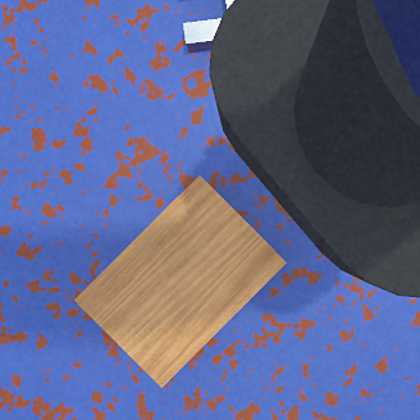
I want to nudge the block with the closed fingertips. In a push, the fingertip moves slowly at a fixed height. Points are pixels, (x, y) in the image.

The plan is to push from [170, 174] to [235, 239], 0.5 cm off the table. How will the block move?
It slides, and turns clockwise by about 40° (seen from above).
